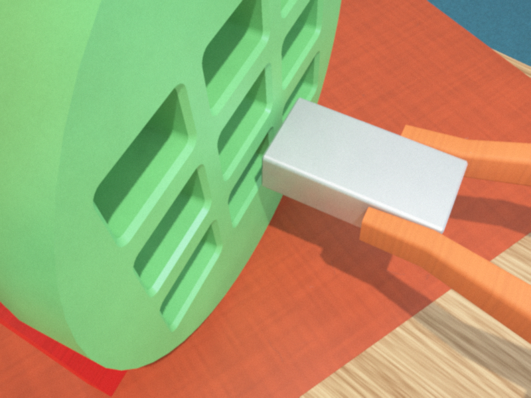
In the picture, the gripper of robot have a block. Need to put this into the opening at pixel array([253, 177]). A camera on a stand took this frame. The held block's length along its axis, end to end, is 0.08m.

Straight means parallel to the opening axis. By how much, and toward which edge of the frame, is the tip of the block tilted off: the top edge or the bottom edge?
2° toward the top edge
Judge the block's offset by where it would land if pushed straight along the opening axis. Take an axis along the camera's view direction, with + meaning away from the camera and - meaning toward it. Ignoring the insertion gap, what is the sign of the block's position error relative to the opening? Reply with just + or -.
+
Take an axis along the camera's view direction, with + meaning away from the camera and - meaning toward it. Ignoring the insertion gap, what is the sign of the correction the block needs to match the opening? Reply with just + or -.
-
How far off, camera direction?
4.9 mm too far from the camera.
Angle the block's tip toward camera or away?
away
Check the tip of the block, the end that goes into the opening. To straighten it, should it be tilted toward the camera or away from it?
Away from it
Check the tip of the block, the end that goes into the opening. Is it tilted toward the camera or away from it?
Toward the camera
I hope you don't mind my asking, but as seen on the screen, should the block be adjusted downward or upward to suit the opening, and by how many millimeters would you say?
Downward, 19.9 mm
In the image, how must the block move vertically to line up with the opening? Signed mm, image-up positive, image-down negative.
-19.9 mm
